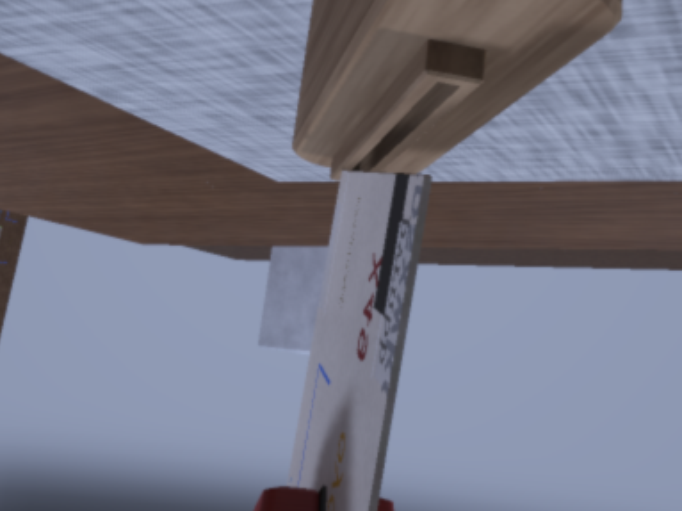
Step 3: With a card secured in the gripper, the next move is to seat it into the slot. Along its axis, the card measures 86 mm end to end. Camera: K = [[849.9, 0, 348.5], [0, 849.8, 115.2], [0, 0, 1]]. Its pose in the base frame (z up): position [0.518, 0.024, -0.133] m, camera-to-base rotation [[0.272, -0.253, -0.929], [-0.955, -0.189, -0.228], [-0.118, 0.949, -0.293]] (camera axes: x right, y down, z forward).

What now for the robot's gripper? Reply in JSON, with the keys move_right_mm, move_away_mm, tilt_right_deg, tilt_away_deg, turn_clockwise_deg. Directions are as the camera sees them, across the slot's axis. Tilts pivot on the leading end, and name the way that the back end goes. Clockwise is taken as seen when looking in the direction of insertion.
{"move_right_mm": 1.2, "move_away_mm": 6.0, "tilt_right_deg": 3, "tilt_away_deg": -12, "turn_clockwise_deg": 0}
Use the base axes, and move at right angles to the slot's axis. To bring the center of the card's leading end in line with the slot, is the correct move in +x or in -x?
-x
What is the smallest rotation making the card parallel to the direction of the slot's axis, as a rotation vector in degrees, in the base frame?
[0, 13, 0]
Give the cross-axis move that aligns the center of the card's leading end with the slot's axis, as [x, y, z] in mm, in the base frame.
[-5.4, -2.9, 0.0]
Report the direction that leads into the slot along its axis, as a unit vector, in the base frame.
[0.00, 0.00, -1.00]
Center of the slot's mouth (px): (389, 142)
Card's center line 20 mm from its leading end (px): (351, 320)
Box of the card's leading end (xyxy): [343, 169, 429, 175]
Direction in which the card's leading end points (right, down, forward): [0.17, -0.98, 0.08]
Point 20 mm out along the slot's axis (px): (373, 283)
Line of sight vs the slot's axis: 74°
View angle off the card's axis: 89°
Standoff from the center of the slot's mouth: 5.9 mm
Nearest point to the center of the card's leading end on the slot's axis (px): (384, 182)
